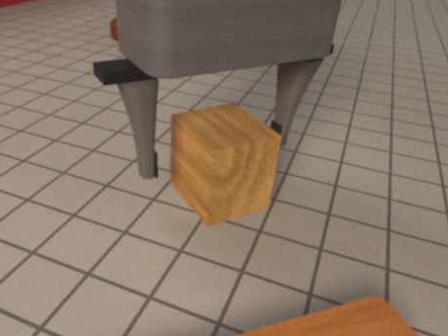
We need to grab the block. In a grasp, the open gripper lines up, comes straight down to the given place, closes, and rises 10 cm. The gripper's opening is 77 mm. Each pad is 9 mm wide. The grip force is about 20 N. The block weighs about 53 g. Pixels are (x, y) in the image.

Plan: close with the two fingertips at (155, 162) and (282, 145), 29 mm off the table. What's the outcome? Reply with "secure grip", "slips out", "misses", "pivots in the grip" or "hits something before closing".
secure grip
